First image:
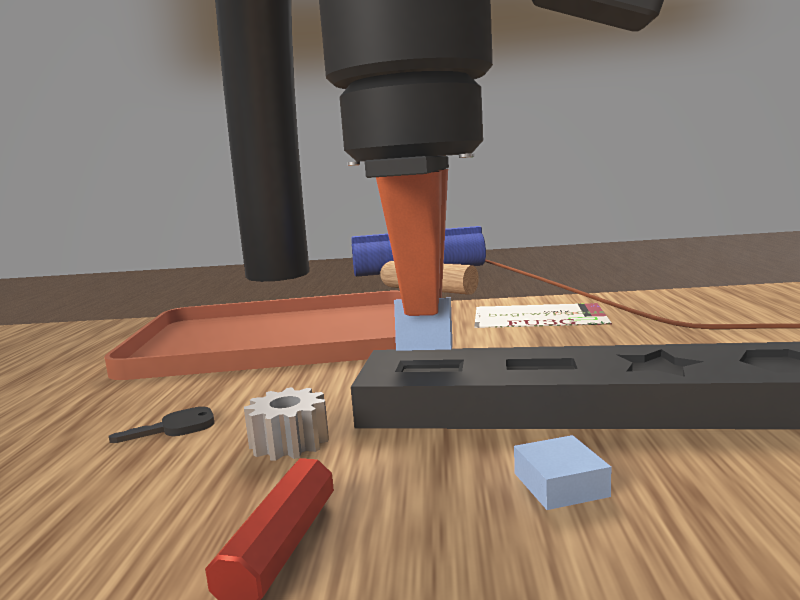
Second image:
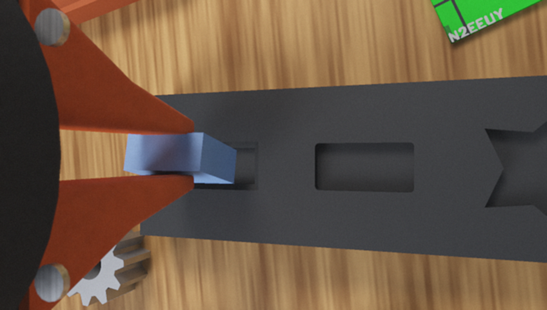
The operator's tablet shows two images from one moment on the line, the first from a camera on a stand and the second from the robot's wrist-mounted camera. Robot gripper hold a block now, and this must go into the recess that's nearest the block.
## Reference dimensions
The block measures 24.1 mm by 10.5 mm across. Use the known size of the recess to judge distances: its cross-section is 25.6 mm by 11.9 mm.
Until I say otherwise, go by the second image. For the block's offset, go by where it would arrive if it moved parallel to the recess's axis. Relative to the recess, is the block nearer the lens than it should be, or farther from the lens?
Farther
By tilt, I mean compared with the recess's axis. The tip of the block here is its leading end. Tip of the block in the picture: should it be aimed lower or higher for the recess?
higher
